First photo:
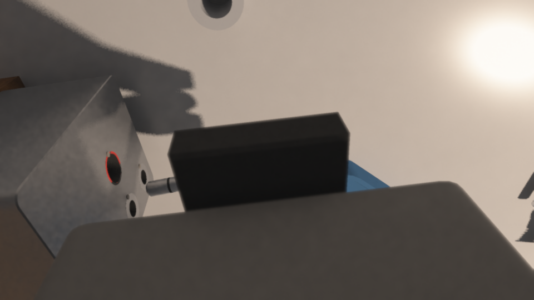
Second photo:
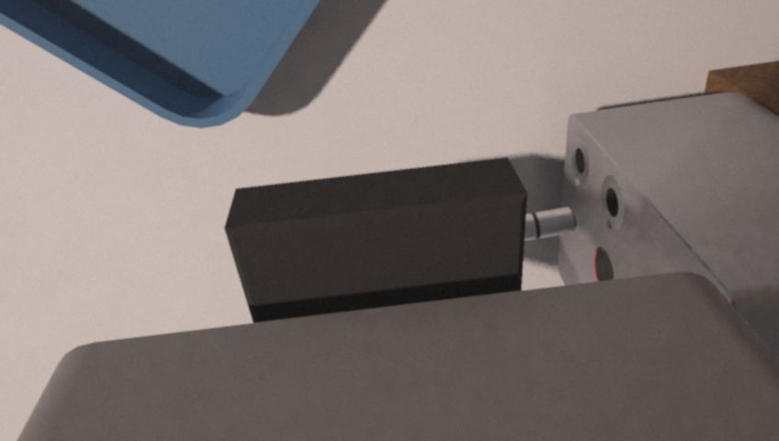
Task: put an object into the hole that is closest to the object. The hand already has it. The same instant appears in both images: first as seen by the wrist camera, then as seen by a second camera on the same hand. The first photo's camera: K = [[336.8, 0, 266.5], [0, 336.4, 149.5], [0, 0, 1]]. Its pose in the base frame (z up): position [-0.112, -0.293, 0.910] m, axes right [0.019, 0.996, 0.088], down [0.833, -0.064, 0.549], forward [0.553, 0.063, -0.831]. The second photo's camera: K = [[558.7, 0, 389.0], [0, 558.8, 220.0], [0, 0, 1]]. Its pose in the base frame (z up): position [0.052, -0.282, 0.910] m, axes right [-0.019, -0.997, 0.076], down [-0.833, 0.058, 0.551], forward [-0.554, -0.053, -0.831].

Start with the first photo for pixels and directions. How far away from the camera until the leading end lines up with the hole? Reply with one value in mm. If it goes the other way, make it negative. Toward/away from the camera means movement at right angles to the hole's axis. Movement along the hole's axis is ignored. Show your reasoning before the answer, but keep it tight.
The first photo: leading end at (148, 189), hole at (132, 208)
The second photo: leading end at (573, 219), hole at (612, 202)
Let g be the gap along the axis, d the offset away from the first photo's camera, and s the offset downward in the first photo
s ≈ -6.8 mm
In the first photo it looks 6.5 mm out along the axis: 0.93 g + 0.38 d + 0.01 s = 6.5
In the second photo it looks 2.7 mm across the axis (down is positive): -0.96 d - 0.28 s = 2.7
Solving: g = 7.4 mm, d = -0.8 mm
Final answer: 0.8
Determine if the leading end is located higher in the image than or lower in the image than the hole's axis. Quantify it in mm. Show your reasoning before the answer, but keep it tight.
Leading end at (148, 189), hole at (132, 208)
Gap along the axis ≈ 7.4 mm
Pushed straight in, it lands at (130, 192)
Its miss has a component of 16.8 px toward the top of the picture
Scale that way ≈ 2.46 px/mm
Offset = 16.8 / 2.46 = 6.8 mm
Final answer: Higher, 6.8 mm
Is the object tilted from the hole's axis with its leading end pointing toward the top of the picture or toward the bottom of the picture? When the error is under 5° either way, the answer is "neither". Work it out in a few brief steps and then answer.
Leading end at (148, 189)
10 mm back along its center line: (172, 184)
If it were straight, that would be at (172, 185)
The difference has a component of 1.0 px toward the top of the picture
At about 2.46 px/mm, that's 1.0 / 2.46 = 0.4 mm
Its back end leans asin(0.4 / 10) = 2° that way, so its leading end points toward the bottom of the picture
Final answer: neither
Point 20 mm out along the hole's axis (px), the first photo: (181, 201)
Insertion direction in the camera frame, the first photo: [-0.99, 0.15, -0.01]
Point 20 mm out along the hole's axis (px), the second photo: (526, 214)
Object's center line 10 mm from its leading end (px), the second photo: (532, 226)
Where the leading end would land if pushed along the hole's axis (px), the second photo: (603, 214)
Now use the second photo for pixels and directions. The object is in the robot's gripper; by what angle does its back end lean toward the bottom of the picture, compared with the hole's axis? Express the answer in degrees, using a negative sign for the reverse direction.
2
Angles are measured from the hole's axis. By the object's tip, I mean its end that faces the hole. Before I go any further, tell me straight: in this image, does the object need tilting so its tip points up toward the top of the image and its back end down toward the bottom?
No
